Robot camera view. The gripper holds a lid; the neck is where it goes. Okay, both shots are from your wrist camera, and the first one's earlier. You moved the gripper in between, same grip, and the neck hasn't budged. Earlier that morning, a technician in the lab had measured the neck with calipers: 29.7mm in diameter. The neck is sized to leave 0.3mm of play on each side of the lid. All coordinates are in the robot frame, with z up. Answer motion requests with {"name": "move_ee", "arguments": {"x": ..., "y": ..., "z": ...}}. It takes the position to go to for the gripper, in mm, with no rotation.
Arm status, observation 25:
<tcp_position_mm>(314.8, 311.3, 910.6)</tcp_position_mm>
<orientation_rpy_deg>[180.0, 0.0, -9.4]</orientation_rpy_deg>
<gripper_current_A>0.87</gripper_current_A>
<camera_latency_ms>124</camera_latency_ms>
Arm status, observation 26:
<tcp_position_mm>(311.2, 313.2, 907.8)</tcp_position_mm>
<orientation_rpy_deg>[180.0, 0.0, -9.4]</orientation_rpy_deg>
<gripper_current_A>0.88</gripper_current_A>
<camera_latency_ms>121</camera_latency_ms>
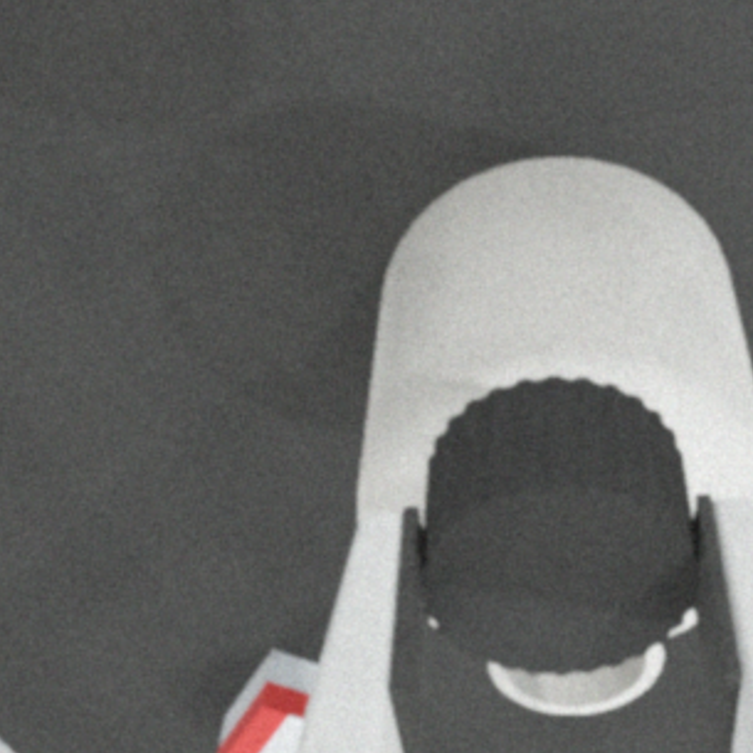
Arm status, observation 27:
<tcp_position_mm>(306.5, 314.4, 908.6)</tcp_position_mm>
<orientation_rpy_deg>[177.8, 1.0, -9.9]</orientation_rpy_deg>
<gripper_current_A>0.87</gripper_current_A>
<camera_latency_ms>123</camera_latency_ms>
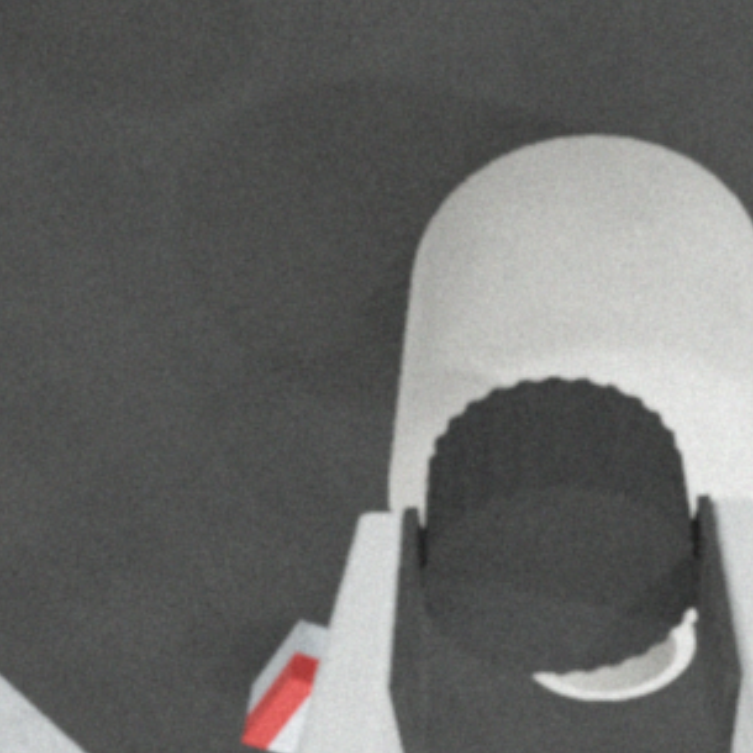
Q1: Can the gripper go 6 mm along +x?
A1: {"name": "move_ee", "arguments": {"x": 312.5, "y": 314.4, "z": 908.6}}
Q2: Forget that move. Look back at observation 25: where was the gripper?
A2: (314.8, 311.3, 910.6)
